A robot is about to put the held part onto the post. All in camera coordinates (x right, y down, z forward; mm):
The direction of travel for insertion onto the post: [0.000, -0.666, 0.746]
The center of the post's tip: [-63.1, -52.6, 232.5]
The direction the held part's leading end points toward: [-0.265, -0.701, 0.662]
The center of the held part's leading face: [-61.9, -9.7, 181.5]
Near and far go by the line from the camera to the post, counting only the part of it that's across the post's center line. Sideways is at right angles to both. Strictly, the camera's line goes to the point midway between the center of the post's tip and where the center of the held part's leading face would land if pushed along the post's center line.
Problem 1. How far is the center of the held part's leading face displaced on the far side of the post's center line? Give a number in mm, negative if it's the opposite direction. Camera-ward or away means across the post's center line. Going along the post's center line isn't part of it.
-2.2

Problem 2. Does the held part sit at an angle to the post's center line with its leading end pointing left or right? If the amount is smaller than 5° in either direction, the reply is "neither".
left

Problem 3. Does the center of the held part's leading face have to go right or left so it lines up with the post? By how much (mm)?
left, 0.1 mm
